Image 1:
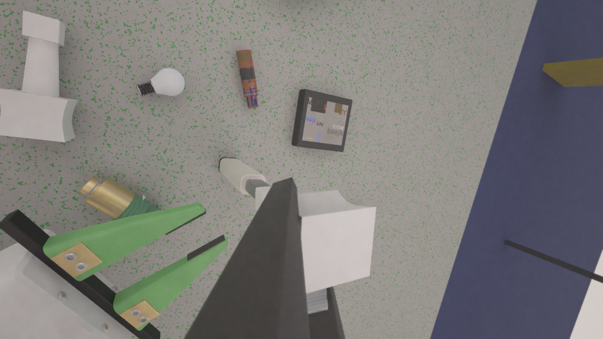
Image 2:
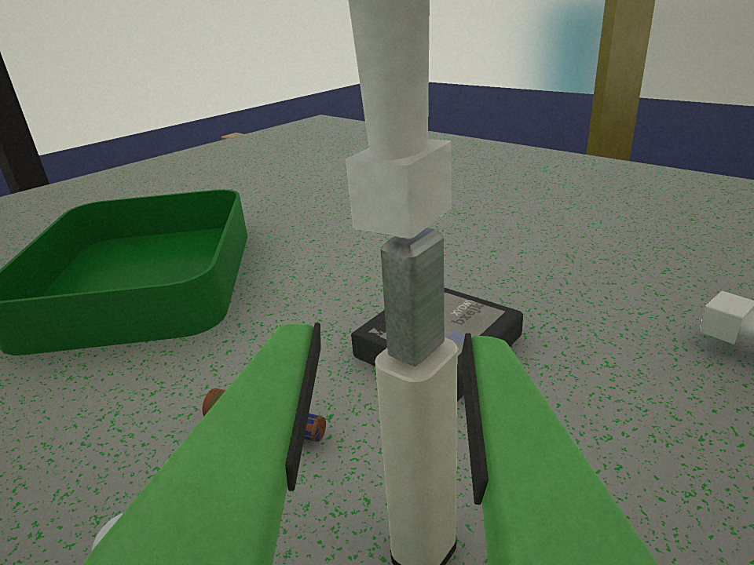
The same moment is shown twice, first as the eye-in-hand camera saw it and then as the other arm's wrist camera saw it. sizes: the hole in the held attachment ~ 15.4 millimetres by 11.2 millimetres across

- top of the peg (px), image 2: x=412, y=234
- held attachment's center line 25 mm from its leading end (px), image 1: x=283, y=207
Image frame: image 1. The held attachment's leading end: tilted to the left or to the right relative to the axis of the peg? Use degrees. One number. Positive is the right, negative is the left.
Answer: 0
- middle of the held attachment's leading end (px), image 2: x=403, y=218
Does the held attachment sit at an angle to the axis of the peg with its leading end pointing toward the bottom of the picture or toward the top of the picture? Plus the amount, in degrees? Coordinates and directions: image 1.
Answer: 1° down
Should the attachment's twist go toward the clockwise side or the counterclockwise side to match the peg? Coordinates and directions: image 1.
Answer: clockwise
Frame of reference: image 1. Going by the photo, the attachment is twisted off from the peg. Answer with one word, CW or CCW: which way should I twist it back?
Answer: CW
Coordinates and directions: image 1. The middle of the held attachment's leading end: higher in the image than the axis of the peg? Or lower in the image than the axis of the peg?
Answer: higher
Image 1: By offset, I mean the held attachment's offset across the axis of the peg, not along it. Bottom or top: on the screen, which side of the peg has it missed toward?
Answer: top
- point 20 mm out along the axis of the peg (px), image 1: x=279, y=205
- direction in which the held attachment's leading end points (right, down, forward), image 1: [-0.46, -0.19, 0.87]
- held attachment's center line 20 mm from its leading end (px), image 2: x=398, y=130
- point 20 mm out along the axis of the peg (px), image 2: x=408, y=149
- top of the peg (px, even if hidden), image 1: x=268, y=196
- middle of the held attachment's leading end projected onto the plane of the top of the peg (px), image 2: x=404, y=235
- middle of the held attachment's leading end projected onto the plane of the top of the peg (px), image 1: x=266, y=195
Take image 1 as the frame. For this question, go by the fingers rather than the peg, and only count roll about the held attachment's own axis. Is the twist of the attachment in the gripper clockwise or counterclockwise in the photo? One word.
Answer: clockwise
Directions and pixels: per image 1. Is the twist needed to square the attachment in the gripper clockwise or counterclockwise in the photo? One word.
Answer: counterclockwise
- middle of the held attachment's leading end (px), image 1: x=268, y=197
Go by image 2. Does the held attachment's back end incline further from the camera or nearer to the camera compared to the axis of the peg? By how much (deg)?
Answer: 1° further
